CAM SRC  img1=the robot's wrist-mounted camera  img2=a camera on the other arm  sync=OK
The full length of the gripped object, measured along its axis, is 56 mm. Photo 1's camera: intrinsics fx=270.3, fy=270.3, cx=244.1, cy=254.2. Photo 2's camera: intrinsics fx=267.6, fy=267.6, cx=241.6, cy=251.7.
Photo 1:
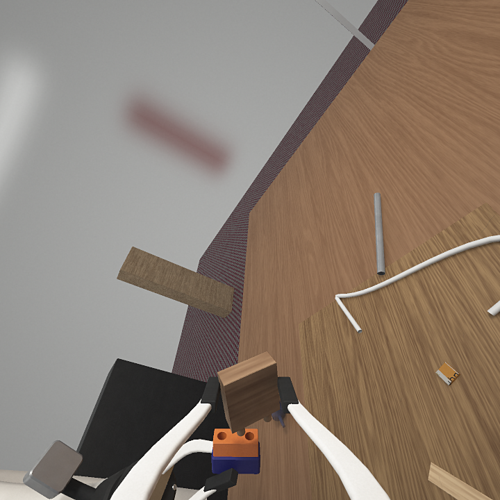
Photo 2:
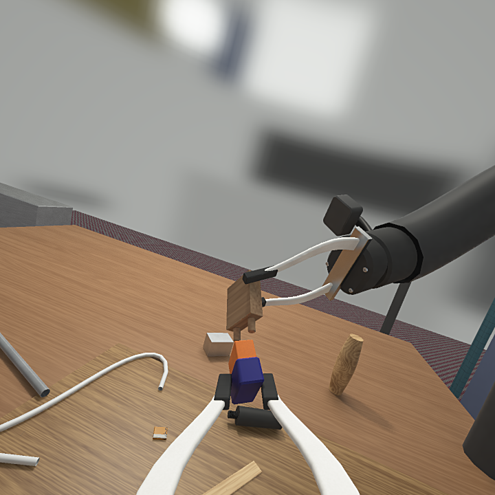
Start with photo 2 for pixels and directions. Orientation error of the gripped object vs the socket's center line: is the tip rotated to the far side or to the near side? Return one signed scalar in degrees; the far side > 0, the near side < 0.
3
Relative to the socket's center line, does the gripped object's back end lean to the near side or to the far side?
near side
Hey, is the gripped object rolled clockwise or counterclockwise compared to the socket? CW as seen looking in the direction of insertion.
counterclockwise
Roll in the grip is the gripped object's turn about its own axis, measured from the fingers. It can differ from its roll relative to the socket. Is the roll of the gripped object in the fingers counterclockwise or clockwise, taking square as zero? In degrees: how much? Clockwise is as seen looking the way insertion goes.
25° counterclockwise
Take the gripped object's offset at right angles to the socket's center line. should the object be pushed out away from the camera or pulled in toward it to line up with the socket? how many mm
pulled in toward the camera, 16 mm
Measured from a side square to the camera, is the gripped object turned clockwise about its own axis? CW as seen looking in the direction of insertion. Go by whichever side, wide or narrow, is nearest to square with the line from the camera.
no
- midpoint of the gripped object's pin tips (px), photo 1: (254, 425)
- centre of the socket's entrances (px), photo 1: (235, 435)
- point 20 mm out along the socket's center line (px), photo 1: (235, 414)
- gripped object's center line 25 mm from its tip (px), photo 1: (251, 400)
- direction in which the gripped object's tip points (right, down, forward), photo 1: [0.10, 0.92, 0.38]
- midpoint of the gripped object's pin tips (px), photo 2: (244, 336)
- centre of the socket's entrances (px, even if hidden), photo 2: (239, 352)
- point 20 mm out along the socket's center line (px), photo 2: (235, 327)
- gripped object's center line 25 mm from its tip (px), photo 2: (243, 309)
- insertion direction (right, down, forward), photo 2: [0.18, 0.69, -0.70]
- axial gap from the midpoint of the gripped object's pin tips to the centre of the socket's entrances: 19 mm
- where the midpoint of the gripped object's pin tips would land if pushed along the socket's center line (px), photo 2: (248, 359)
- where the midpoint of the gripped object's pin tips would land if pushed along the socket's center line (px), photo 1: (254, 446)
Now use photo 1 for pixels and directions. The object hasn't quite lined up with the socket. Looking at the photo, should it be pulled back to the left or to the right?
It should be pulled back to the left.
